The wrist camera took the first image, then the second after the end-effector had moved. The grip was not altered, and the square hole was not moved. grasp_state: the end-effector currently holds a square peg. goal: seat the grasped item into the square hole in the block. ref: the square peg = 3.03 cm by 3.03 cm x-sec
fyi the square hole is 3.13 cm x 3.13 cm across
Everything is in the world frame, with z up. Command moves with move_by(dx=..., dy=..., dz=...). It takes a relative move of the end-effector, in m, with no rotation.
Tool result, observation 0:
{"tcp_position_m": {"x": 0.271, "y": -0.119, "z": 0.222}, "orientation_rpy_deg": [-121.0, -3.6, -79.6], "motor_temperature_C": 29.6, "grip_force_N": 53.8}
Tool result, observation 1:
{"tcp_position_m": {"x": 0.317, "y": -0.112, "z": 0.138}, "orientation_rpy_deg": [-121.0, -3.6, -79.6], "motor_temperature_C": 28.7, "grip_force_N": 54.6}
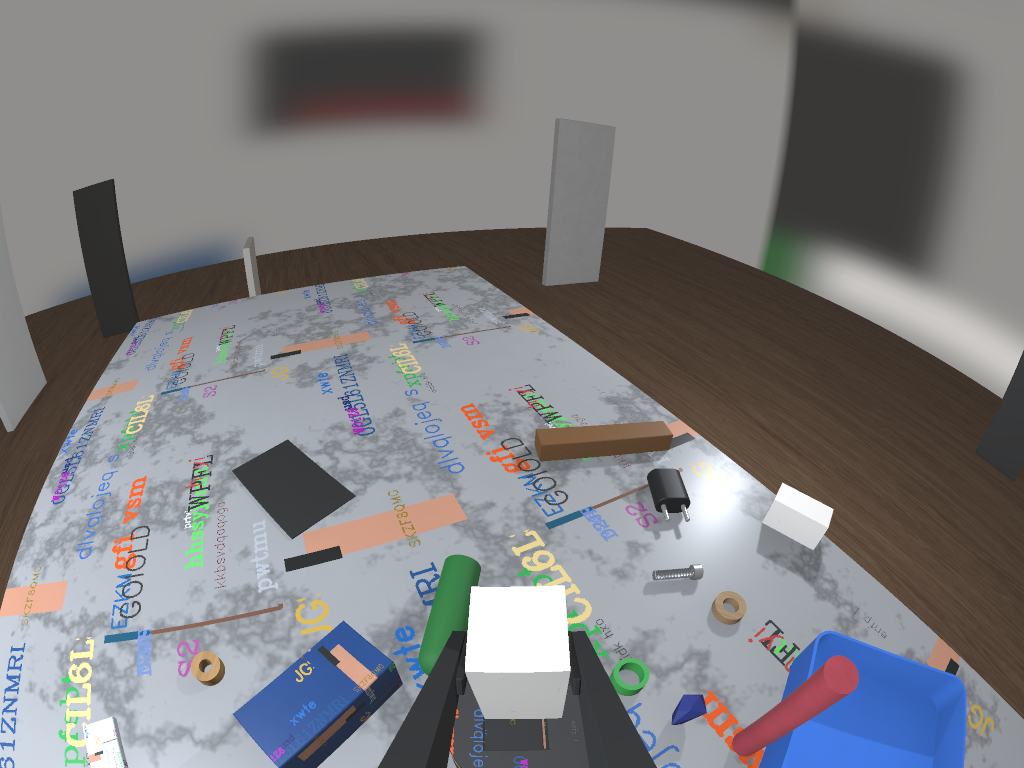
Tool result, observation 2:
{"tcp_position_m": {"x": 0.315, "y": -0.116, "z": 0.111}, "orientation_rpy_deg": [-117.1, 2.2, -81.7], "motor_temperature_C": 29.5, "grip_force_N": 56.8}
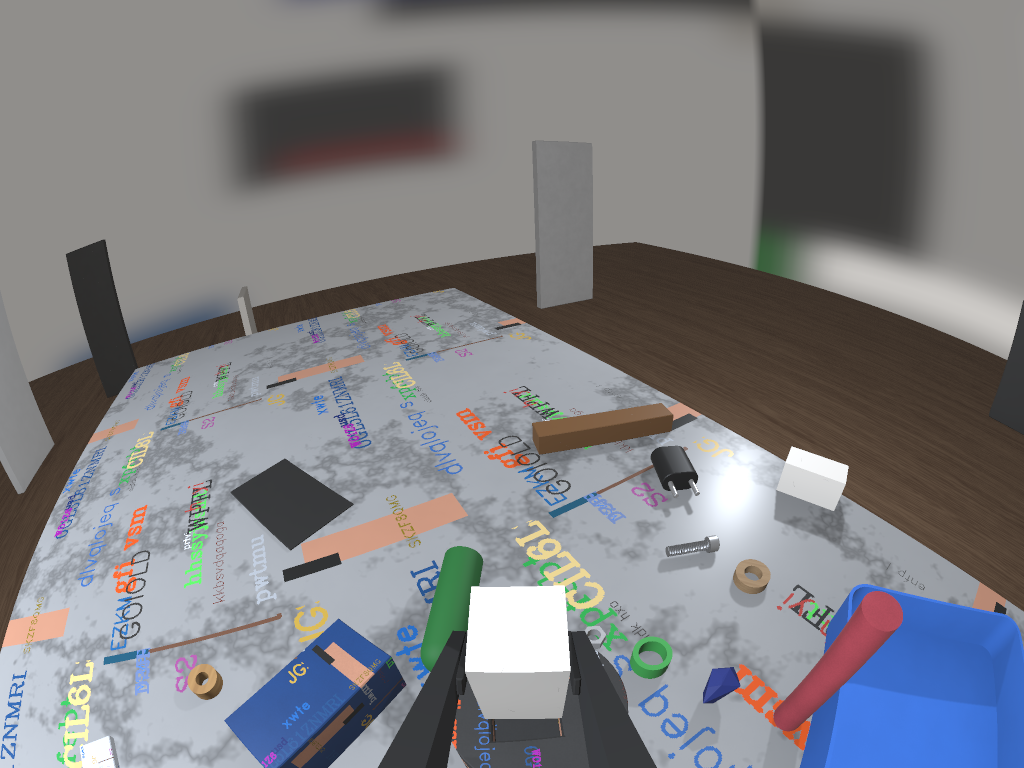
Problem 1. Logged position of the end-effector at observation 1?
{"x": 0.317, "y": -0.112, "z": 0.138}
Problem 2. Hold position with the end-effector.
move_by(dx=0.000, dy=0.000, dz=0.000)
